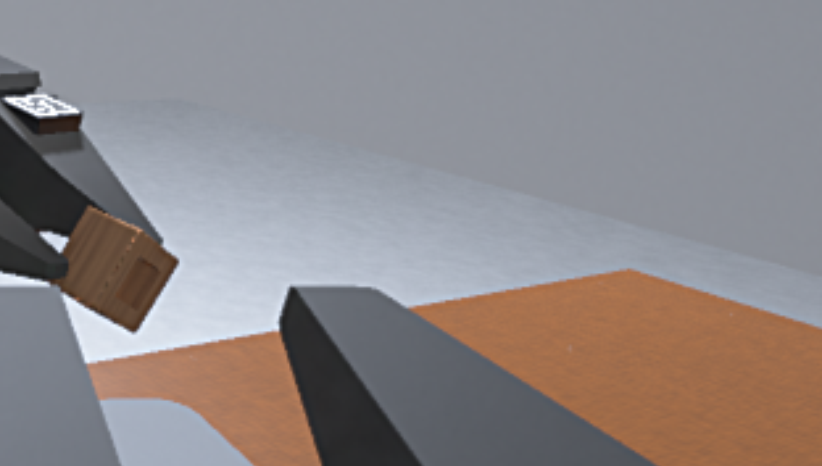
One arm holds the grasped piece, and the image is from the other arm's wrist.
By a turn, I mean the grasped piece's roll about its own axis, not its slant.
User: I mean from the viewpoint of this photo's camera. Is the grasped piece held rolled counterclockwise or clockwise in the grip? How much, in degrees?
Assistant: 31.8 degrees clockwise

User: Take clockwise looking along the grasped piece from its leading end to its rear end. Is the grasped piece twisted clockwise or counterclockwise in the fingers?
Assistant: clockwise
